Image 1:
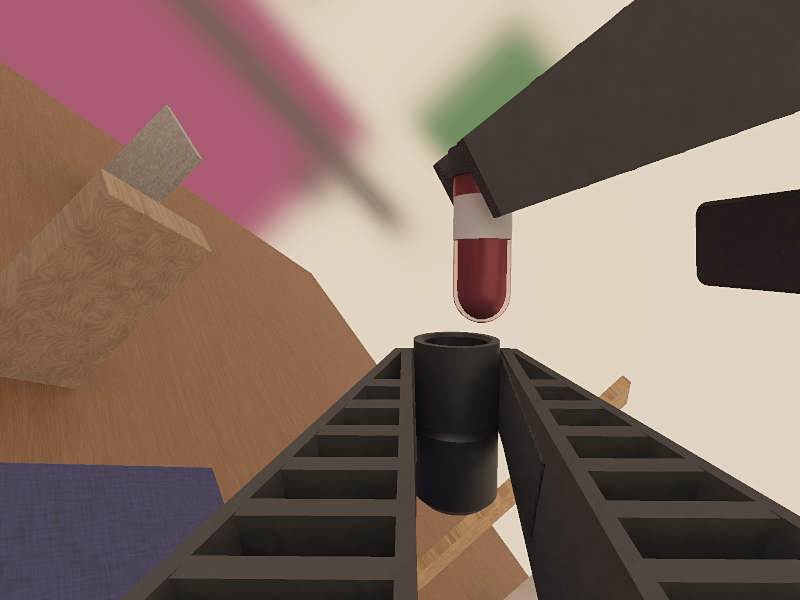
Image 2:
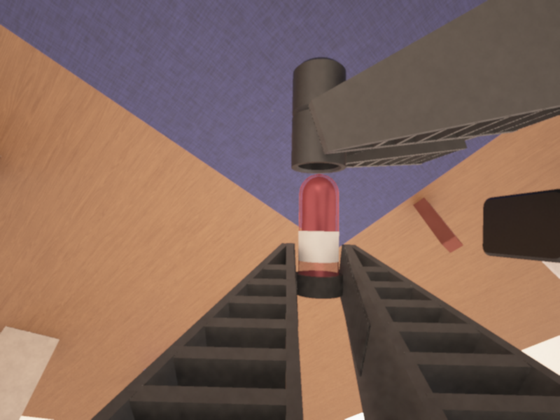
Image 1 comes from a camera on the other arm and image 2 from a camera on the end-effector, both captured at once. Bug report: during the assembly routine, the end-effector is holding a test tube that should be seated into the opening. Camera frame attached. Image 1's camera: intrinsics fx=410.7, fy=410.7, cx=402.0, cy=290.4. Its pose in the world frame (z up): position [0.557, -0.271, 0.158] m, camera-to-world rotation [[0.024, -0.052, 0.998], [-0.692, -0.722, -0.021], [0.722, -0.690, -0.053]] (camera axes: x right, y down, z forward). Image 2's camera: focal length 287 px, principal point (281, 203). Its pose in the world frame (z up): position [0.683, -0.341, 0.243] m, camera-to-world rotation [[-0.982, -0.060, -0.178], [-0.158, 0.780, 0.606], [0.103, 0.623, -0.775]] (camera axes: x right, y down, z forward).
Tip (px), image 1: (481, 322)
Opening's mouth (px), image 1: (456, 338)
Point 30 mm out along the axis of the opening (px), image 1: (457, 208)
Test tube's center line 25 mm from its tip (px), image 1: (482, 215)
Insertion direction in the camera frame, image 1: [0.00, 1.00, 0.07]
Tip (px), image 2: (319, 174)
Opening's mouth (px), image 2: (318, 168)
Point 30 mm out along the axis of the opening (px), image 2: (317, 251)
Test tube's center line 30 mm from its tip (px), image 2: (318, 263)
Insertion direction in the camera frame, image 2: [0.02, -1.00, 0.10]
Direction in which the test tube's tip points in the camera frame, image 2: [0.02, -1.00, 0.09]
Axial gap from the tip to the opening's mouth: 0.0037 m
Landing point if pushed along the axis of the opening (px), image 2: (319, 164)
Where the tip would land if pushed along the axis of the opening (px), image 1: (480, 337)

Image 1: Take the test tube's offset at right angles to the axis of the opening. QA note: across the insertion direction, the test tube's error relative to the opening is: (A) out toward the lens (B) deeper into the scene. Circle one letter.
B

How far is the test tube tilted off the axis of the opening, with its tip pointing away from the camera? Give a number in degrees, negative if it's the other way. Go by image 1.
0
